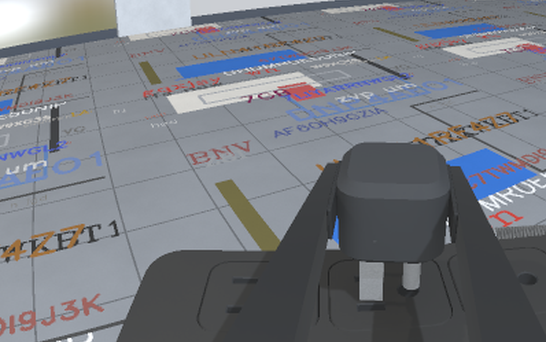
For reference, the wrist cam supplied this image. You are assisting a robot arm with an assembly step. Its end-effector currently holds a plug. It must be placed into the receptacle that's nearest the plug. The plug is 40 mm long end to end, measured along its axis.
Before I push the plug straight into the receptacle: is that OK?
Not yet. Roll the plug 8° anticlockwise, as seen from its top. Shift the plug 0.7 mm to the left and 1.1 mm nearer to the camera. Then slide it straight in.

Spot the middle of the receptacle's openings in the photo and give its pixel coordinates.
[387, 290]

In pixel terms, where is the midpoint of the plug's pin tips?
[390, 285]

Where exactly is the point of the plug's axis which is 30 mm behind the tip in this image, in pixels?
[393, 196]

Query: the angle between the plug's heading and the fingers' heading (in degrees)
90°

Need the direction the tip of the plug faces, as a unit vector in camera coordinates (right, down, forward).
[-0.02, 0.94, 0.35]

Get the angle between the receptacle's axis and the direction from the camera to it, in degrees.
49°

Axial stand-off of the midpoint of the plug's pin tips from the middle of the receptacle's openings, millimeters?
1.2 mm

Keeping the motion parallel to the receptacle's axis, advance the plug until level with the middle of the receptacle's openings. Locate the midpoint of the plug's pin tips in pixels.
[390, 288]

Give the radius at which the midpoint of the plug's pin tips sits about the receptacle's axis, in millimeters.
1.3 mm
